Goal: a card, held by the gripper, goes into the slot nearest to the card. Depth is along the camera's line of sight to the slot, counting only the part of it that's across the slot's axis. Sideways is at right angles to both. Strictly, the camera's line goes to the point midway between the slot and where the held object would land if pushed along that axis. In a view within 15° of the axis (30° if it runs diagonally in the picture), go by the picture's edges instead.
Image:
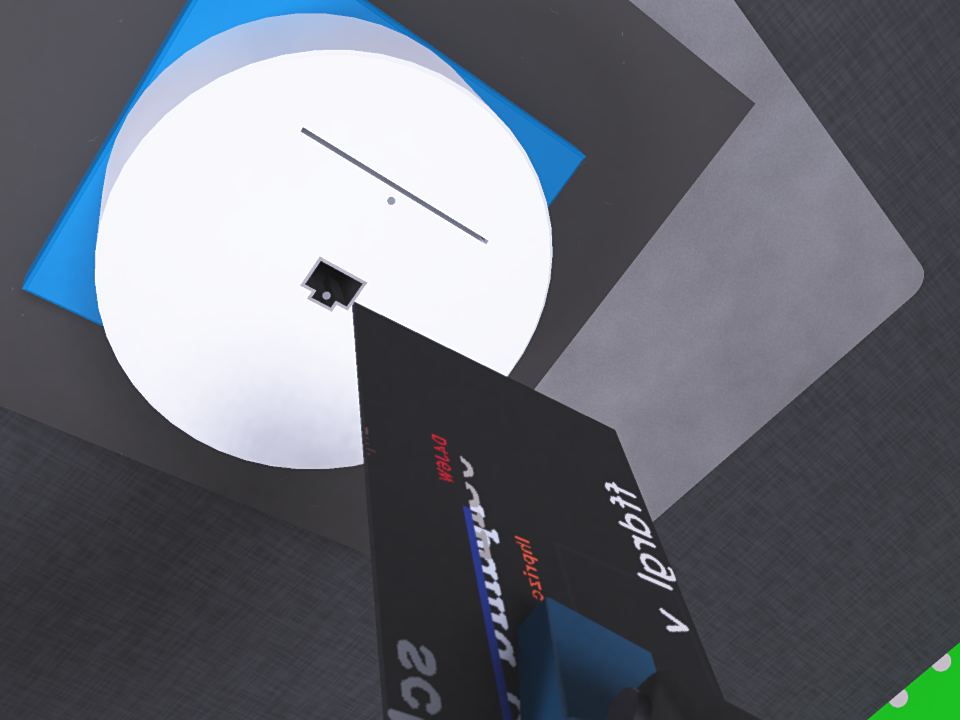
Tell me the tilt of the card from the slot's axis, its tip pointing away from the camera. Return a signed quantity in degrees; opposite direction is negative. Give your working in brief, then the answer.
If it were straight, the card would be seen about 34° from end-on
It's seen about 35° from end-on
Its back end leans 35 - 34 = 1° away from the camera, so its tip points toward the camera
=> -1
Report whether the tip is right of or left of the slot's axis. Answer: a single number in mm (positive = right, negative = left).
-1.5
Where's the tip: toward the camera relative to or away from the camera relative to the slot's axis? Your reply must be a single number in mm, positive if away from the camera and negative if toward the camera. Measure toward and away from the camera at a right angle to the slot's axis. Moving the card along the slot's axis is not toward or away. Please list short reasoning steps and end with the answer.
Tip at (491, 370), slot at (399, 188)
Gap along the axis ≈ 86.1 mm
Pushed straight in, it lands at (395, 194)
Its miss has a component of 2.9 px away from the camera
Scale that way ≈ 3.94 px/mm
Offset = 2.9 / 3.94 = 0.7 mm
=> 0.7
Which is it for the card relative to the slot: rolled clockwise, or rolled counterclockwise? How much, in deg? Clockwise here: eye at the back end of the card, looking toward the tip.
counterclockwise, 3°
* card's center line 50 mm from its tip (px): (546, 581)
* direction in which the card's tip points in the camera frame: [-0.14, -0.54, 0.83]
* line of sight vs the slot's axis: 23°
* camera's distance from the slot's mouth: 25.7 cm
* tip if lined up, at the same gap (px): (497, 363)
